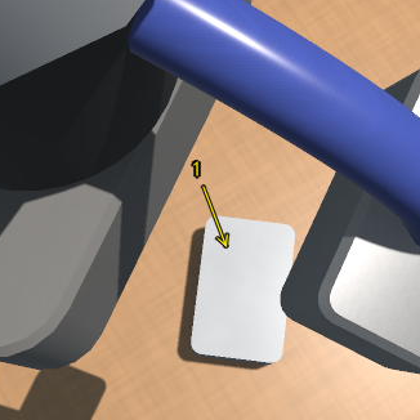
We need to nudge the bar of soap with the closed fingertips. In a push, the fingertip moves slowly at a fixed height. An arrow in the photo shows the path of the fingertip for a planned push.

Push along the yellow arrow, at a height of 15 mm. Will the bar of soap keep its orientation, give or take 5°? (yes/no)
yes
